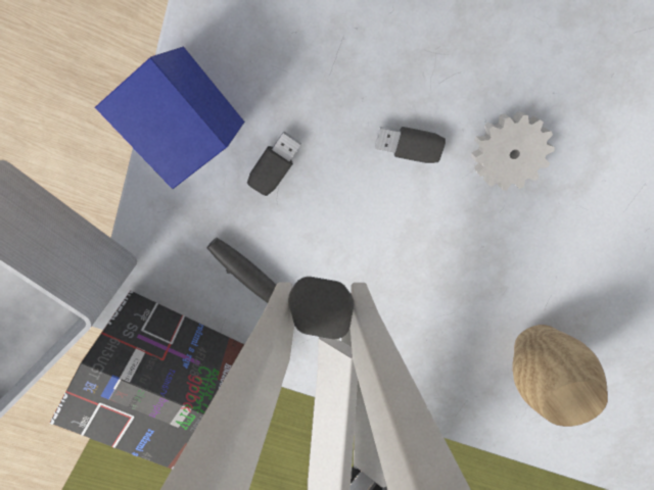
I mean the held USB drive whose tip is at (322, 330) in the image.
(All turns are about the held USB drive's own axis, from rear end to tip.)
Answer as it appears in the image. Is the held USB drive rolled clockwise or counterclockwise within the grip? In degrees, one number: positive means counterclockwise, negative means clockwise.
-10.3

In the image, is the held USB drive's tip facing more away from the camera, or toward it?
away

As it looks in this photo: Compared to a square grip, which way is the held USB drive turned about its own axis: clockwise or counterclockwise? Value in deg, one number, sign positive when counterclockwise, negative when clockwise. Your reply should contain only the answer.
-10.3

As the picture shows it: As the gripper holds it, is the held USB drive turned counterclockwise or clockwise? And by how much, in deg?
clockwise, 10.3 deg
